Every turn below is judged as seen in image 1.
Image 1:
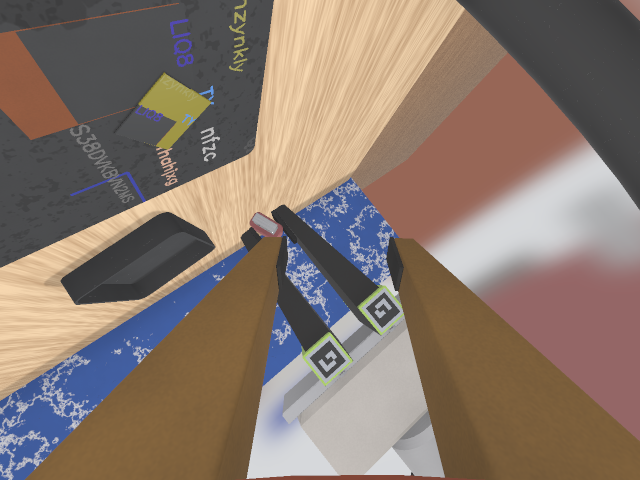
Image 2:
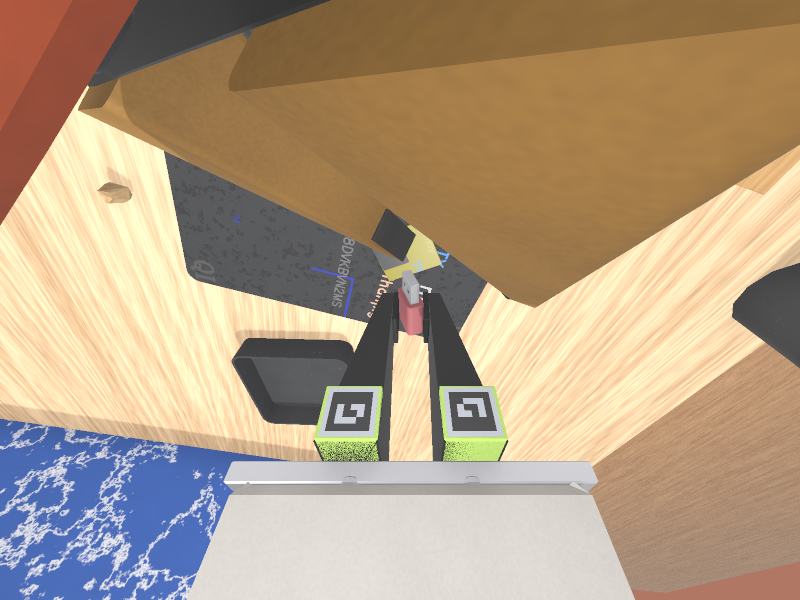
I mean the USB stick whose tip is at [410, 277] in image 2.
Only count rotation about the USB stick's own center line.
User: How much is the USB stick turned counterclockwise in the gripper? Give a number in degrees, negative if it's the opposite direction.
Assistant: 20

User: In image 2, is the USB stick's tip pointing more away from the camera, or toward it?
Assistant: Toward

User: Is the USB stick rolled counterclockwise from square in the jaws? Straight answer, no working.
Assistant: Yes
